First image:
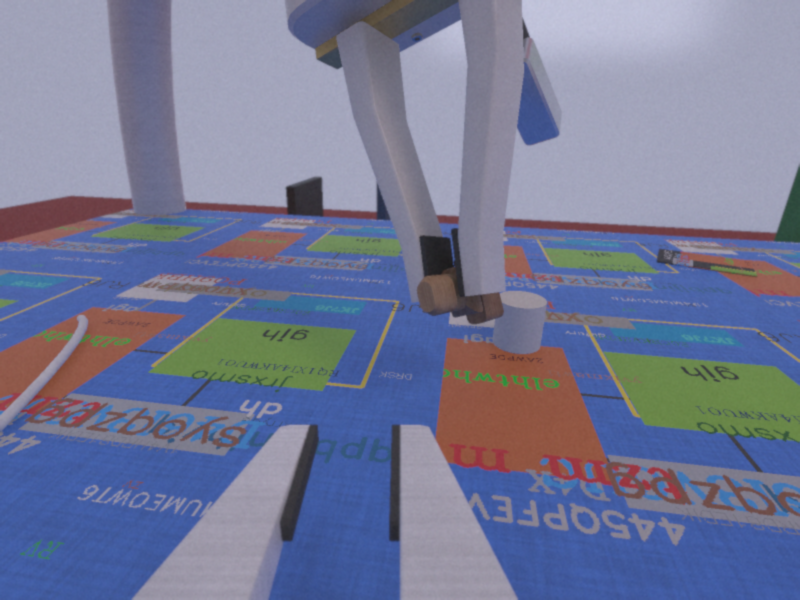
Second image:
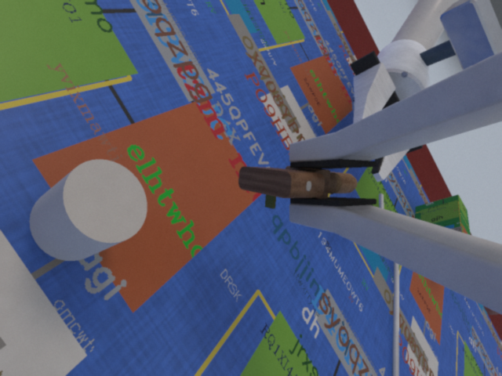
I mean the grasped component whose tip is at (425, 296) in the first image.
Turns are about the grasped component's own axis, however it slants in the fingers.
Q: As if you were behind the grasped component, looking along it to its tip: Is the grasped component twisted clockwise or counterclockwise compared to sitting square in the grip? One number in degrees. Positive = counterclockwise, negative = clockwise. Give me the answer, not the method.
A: -6
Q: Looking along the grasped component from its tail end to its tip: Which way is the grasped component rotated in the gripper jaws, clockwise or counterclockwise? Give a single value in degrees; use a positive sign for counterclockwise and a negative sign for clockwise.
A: -6
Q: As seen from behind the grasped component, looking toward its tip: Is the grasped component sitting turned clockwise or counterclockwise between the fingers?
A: Clockwise
